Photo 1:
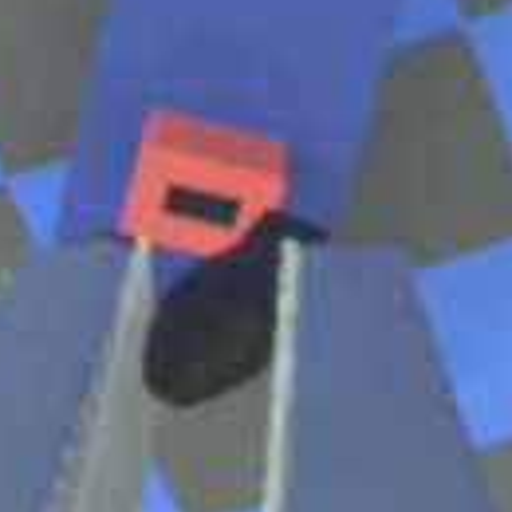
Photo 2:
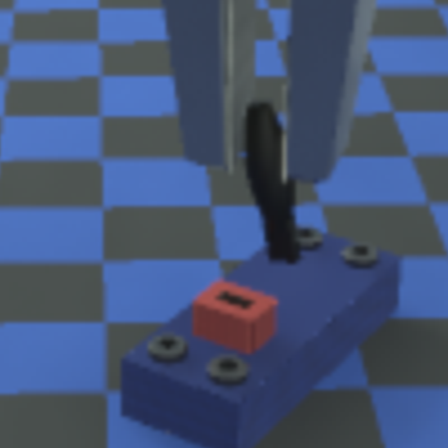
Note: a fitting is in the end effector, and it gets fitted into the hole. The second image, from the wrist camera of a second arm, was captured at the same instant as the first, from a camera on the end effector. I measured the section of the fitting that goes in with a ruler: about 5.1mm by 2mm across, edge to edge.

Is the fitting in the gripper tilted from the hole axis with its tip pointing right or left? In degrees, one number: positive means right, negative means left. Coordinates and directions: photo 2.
12
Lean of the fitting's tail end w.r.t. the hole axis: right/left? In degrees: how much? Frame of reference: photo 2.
12° left
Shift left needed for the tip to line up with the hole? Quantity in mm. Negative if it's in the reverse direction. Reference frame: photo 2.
7.8
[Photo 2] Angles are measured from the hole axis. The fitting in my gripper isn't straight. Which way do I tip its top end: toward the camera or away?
Toward the camera.
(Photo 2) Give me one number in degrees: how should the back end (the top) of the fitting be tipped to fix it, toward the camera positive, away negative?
+12°
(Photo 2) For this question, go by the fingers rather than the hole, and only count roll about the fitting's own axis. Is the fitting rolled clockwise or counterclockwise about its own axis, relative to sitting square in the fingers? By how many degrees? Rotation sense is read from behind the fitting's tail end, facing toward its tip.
18° clockwise
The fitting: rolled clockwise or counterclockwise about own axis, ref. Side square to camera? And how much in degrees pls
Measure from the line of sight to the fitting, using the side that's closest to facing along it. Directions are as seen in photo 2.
Can't tell exactly from this view: somewhere between 46° clockwise and 19° counterclockwise. I'd look again from closer, or from another side.
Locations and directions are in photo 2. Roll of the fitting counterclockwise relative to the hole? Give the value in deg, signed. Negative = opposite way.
-1
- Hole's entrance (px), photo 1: (201, 206)
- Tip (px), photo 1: (295, 229)
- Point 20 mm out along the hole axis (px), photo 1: (177, 349)
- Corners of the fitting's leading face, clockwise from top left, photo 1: (267, 205), (331, 230), (323, 253), (259, 228)
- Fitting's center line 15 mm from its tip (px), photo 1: (232, 310)
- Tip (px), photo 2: (285, 261)
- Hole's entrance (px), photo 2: (235, 300)
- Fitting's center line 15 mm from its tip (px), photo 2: (270, 171)
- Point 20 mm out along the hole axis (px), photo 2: (238, 190)
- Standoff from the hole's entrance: 7.5 mm
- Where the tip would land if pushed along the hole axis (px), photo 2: (283, 301)
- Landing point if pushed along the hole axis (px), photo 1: (297, 181)
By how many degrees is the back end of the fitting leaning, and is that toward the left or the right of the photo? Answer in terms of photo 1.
15°, toward the left.
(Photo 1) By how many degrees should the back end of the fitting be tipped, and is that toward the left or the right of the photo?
15°, toward the right.
